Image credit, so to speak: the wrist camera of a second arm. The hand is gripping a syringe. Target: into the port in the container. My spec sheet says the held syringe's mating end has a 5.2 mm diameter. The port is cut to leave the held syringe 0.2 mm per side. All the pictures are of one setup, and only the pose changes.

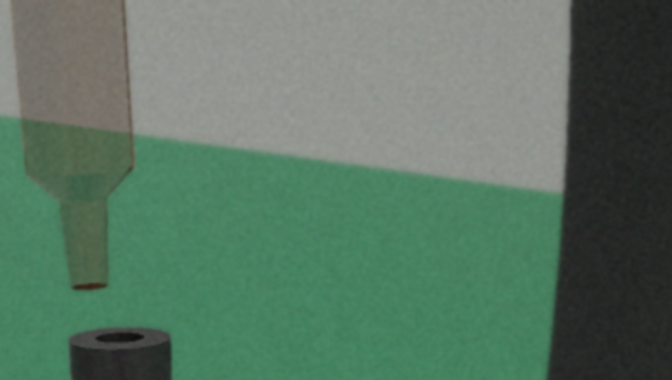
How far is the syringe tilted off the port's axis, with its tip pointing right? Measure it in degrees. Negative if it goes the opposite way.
2

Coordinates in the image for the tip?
[89, 286]

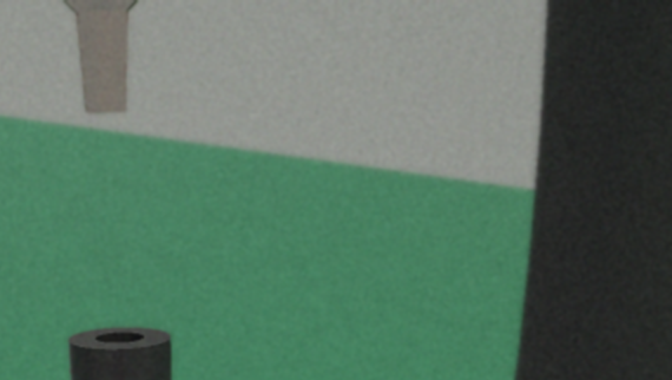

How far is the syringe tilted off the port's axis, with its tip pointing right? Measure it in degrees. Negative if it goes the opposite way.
0

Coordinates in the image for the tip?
[105, 113]
